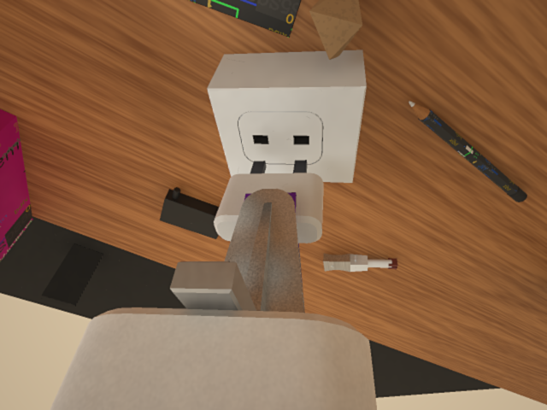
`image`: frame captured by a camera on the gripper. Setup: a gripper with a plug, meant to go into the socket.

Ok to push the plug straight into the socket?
Not yet. Tilt the plug's rear end 7 deg away from the camera, pivoting on its tip. Twist it 3 deg clockwise, as seen from its rear end. Shift the plug 2 mm left and 6 mm toward the camera. Then slide it straight in.

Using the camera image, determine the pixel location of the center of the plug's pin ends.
(280, 163)

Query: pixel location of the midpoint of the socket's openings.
(280, 139)

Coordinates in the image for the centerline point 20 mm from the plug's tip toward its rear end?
(275, 187)

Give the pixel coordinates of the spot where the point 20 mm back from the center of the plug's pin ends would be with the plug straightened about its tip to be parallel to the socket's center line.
(275, 190)

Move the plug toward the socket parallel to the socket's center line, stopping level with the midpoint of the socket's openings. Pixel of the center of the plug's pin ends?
(282, 149)

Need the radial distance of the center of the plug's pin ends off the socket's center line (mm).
7 mm
